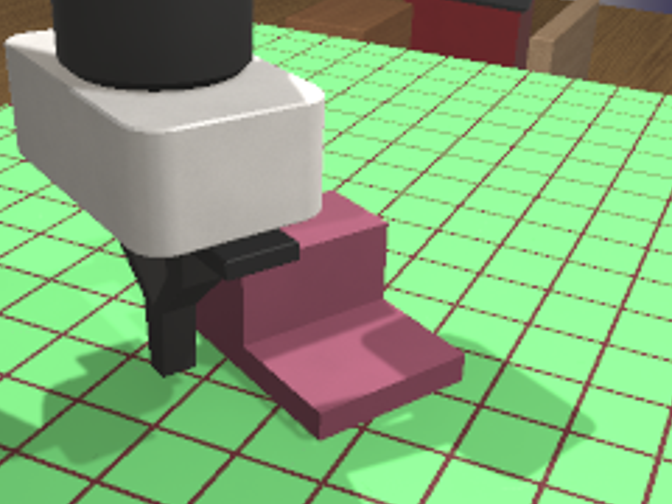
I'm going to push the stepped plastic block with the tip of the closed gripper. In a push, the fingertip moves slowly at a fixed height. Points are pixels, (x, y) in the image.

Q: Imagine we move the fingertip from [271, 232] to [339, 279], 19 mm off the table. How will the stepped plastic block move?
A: It slides, and turns clockwise by about 20° (seen from above).

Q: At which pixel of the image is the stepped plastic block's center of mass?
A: [306, 298]
